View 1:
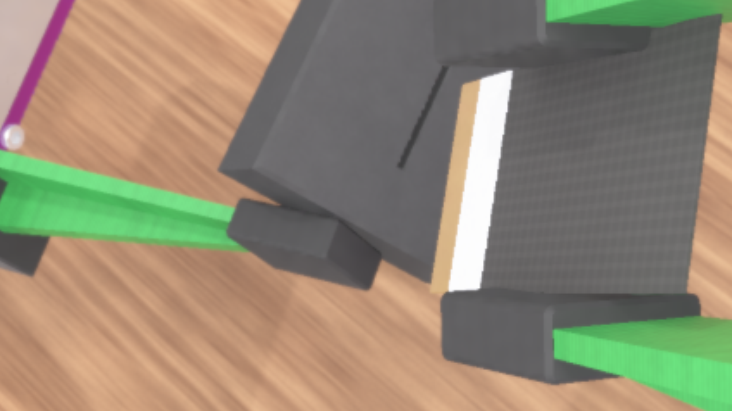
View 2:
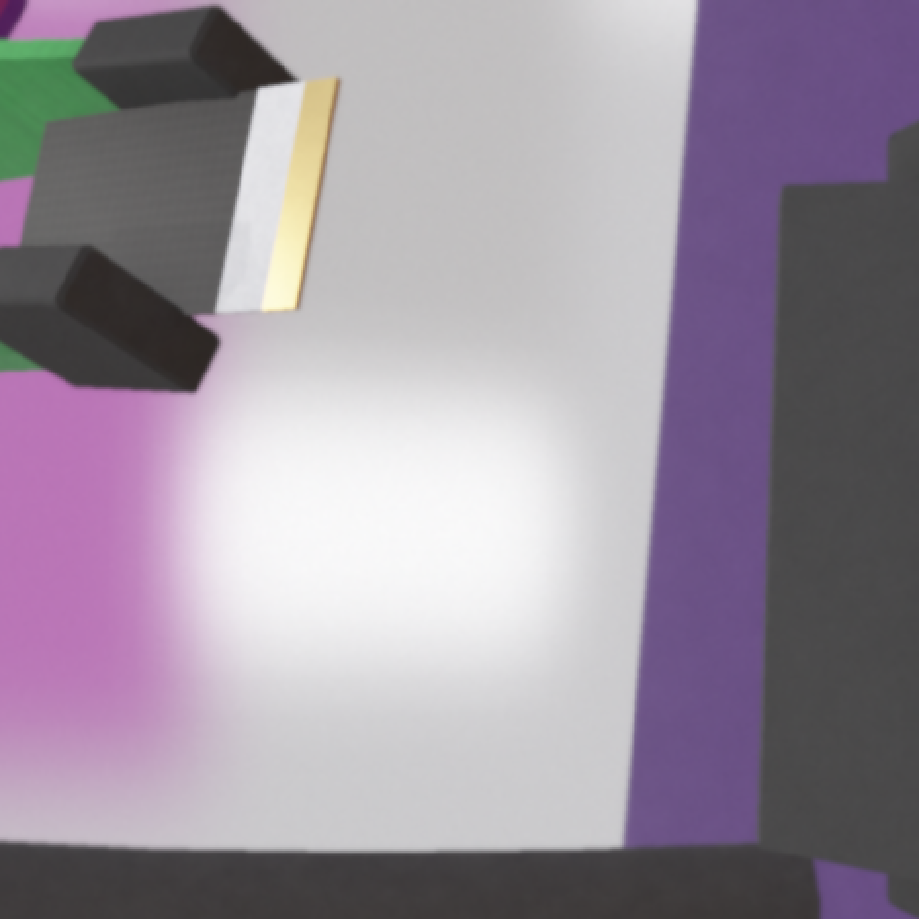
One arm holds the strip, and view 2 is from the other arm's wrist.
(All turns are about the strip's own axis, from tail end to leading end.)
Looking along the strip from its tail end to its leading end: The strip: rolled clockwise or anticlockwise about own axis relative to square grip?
clockwise
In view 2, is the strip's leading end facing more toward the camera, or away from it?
toward
